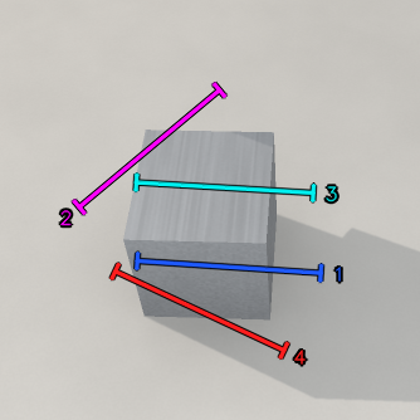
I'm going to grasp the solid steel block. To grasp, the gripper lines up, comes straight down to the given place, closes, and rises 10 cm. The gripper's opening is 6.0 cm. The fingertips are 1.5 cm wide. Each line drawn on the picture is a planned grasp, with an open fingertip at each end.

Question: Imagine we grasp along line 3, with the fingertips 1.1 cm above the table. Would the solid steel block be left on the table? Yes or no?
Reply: No
